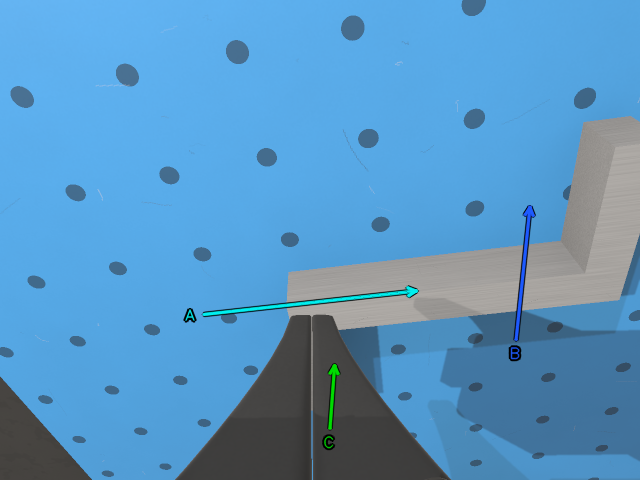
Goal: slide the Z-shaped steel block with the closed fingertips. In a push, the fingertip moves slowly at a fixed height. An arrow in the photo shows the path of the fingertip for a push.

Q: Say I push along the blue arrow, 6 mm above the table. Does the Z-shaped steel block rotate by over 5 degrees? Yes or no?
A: Yes
